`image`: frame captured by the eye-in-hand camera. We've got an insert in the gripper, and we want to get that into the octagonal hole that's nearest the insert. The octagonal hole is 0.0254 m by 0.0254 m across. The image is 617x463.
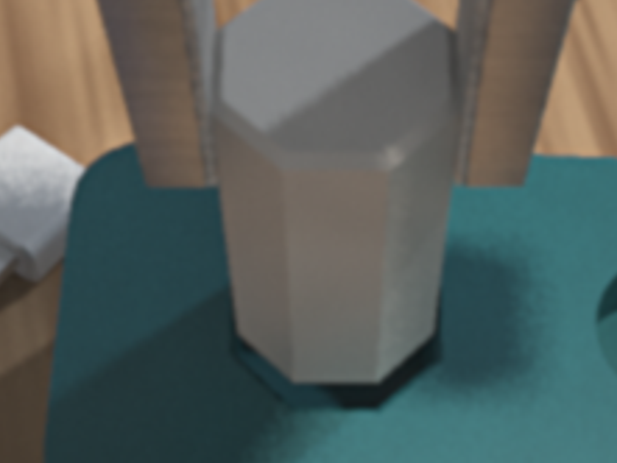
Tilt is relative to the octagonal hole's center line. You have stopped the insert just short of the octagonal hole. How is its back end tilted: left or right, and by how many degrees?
Left, 3°
